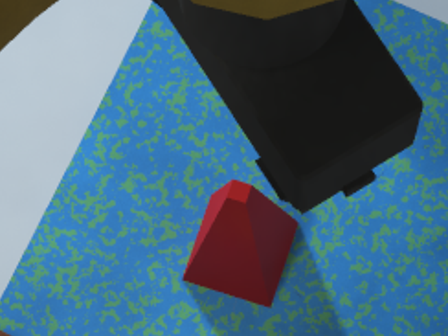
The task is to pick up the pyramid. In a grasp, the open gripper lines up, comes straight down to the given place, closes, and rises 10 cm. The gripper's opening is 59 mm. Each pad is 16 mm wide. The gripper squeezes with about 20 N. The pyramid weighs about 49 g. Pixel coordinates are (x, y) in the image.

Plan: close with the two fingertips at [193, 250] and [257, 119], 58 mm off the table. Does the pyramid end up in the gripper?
Yes
